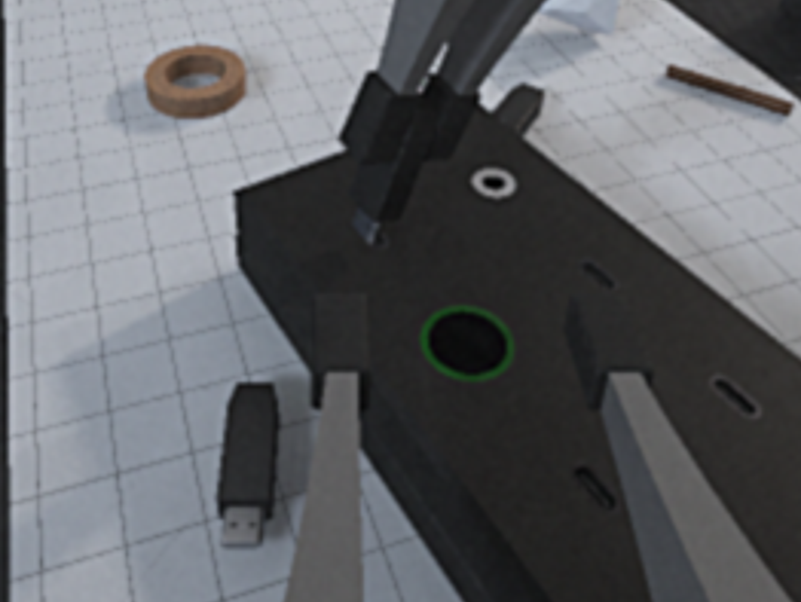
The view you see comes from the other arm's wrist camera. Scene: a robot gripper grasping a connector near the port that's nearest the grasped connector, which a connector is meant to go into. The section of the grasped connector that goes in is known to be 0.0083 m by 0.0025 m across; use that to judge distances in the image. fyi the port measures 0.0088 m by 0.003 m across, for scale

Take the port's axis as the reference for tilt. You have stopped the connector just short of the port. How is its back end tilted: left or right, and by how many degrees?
Right, 16.9°
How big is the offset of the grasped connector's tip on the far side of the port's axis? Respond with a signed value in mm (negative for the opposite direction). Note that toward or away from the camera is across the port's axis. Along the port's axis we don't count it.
-4
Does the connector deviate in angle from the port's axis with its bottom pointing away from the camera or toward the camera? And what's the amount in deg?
Toward, 11.9°
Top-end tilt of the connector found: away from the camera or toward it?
The top end is tilted 11.9° away from the camera.
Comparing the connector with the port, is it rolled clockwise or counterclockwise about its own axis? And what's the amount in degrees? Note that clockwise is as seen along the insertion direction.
Unclear from this view: somewhere between 23.0° clockwise and 7.0° counterclockwise. I'd look again from closer, or from another side.
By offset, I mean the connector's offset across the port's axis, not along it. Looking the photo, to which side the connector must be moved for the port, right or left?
Right
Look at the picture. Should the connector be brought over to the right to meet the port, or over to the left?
right
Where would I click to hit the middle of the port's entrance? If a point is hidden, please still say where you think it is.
(372,234)
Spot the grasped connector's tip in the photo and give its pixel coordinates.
(363,233)
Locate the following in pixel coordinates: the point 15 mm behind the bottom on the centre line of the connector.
(384,178)
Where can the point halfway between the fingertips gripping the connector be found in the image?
(395,149)
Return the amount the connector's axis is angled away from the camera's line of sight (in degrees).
59.5°
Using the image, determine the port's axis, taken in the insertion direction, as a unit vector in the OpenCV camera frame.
[0.00, 0.83, 0.56]
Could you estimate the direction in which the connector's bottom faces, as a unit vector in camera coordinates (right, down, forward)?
[-0.30, 0.88, 0.37]
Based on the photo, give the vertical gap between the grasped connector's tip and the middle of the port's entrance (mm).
4 mm
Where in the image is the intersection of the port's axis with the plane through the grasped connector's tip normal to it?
(372,220)
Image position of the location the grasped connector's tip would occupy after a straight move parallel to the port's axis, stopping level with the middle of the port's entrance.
(363,246)
